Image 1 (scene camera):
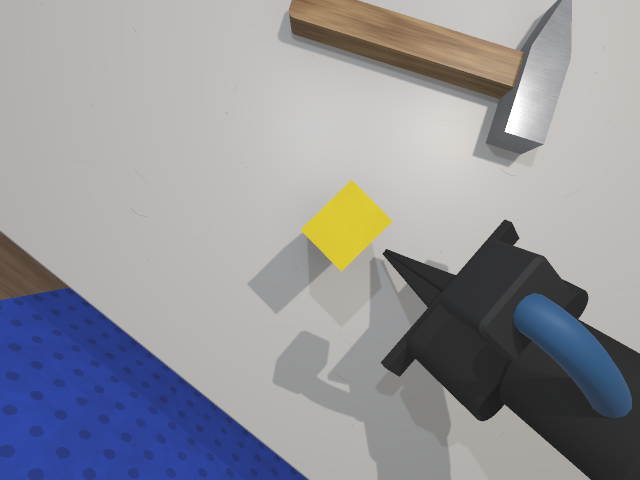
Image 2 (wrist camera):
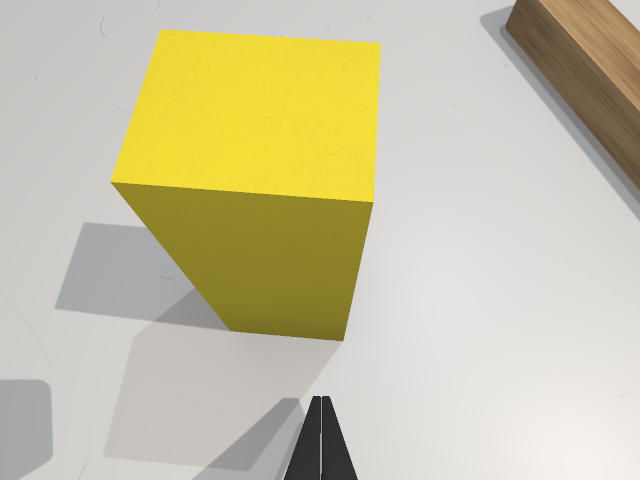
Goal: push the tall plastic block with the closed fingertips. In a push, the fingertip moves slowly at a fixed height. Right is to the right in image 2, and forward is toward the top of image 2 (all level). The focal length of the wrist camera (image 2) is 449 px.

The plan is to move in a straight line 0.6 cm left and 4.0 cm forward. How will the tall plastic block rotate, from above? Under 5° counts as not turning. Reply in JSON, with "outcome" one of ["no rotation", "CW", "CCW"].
{"outcome": "CCW"}
